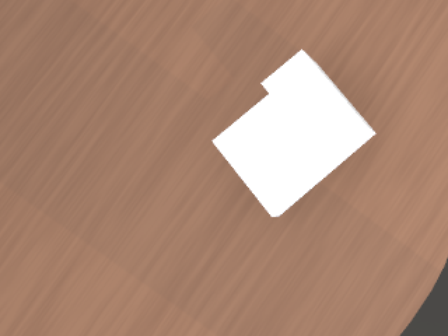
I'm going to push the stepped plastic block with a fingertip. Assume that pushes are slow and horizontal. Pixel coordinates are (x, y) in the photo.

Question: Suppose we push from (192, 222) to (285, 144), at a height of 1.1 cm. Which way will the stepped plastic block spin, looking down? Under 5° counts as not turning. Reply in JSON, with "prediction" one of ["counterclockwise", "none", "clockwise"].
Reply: {"prediction": "none"}
